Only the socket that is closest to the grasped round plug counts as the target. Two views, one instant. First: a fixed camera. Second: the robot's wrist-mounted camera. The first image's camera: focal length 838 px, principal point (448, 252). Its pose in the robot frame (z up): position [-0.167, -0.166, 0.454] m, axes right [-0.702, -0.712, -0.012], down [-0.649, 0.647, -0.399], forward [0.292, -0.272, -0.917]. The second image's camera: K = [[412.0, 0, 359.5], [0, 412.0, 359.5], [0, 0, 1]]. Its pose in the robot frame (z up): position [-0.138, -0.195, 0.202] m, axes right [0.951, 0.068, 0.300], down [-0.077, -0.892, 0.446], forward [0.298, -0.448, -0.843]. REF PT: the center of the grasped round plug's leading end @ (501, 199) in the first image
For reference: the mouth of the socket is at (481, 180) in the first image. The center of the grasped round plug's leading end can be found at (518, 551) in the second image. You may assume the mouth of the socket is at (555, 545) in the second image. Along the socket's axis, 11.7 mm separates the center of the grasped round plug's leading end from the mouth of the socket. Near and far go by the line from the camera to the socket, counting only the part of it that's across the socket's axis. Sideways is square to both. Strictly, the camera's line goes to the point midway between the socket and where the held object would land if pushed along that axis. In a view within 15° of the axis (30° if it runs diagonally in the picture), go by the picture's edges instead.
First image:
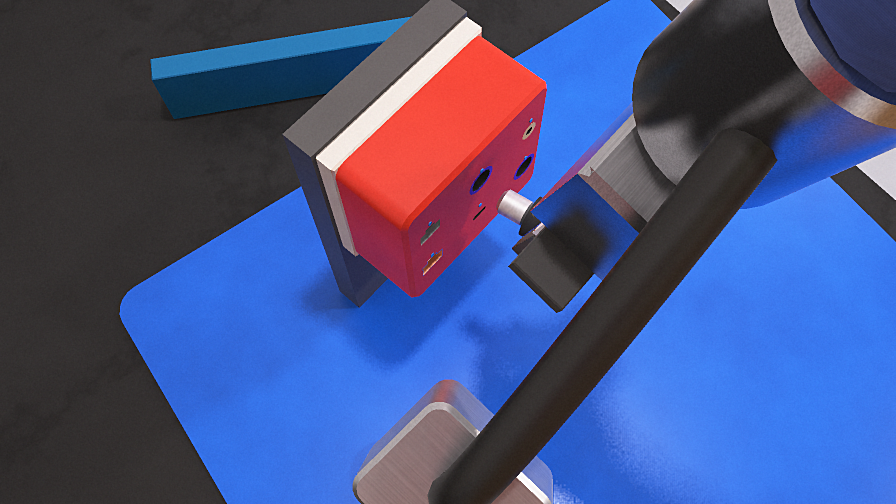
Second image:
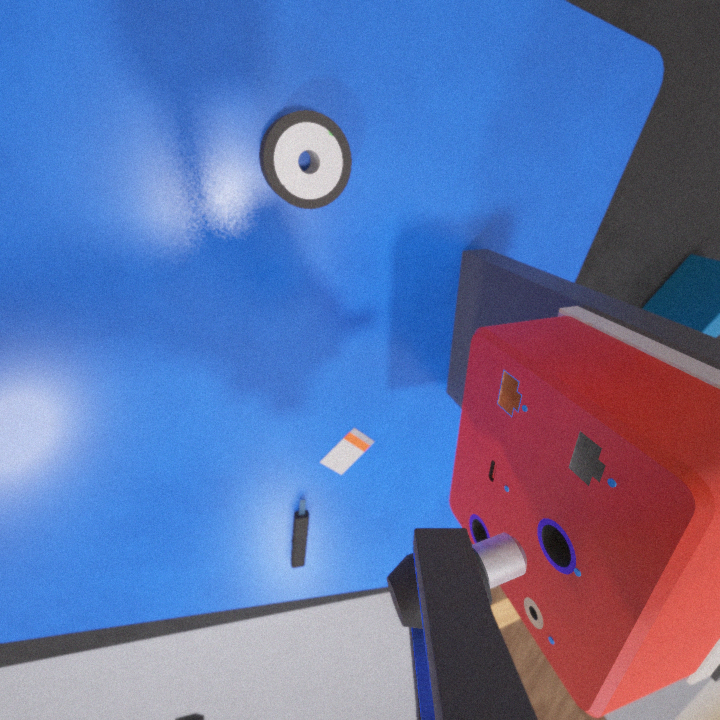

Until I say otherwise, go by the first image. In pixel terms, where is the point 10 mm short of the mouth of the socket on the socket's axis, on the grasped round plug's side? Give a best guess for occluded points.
(499, 194)
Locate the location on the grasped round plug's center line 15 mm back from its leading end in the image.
(532, 217)
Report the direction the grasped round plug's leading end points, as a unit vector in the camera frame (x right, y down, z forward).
[-0.84, -0.50, 0.22]
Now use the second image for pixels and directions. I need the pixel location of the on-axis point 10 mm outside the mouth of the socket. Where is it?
(525, 555)
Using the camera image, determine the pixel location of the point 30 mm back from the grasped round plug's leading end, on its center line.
(418, 591)
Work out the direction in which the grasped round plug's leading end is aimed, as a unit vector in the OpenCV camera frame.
[0.94, -0.26, 0.19]
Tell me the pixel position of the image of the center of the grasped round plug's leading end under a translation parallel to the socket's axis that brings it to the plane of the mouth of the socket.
(553, 540)
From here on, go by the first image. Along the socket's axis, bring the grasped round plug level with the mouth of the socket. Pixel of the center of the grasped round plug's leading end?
(479, 183)
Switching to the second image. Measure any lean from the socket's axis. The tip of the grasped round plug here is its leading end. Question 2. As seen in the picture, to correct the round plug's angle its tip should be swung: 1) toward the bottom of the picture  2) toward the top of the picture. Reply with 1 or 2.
1
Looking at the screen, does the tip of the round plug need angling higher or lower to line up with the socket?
Lower
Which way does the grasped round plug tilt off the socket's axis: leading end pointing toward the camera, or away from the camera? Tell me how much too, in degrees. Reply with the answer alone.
Toward, 7°
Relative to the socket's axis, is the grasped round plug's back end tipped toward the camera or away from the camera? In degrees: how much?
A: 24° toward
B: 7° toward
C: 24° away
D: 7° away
D
